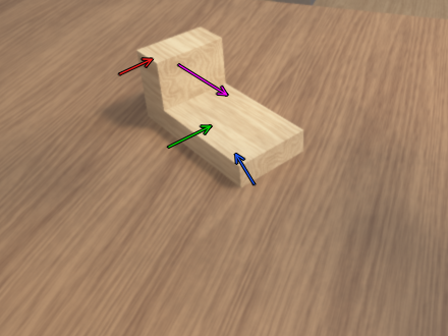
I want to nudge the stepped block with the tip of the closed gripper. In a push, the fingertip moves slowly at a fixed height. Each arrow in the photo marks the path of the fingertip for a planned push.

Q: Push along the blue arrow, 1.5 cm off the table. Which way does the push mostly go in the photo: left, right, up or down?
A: up

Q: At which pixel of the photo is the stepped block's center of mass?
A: [207, 103]

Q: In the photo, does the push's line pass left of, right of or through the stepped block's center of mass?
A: Through it

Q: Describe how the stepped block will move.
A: It slides along with almost no turn.
